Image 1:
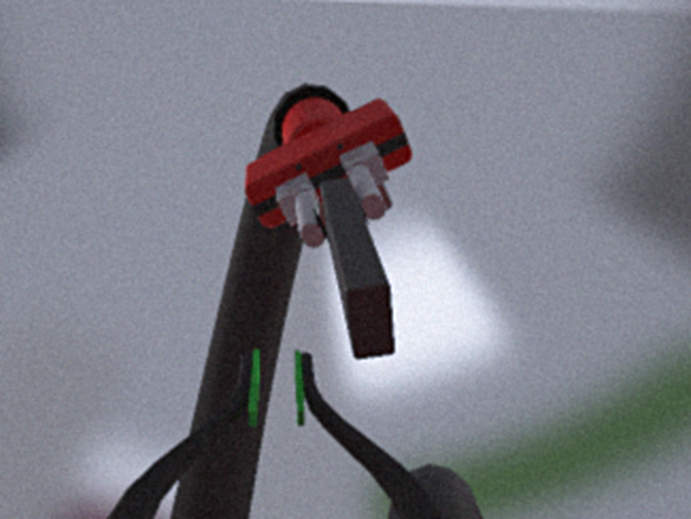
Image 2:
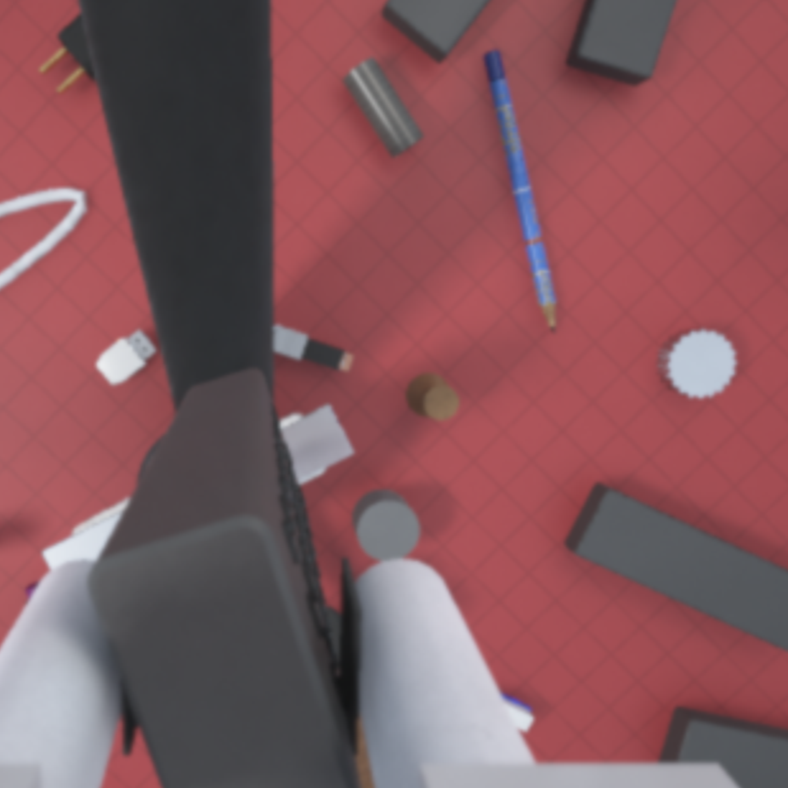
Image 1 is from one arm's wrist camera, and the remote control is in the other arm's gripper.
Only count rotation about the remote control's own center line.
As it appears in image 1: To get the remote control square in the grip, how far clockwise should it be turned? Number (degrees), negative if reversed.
-17.8

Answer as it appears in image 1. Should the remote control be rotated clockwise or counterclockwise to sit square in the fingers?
counterclockwise
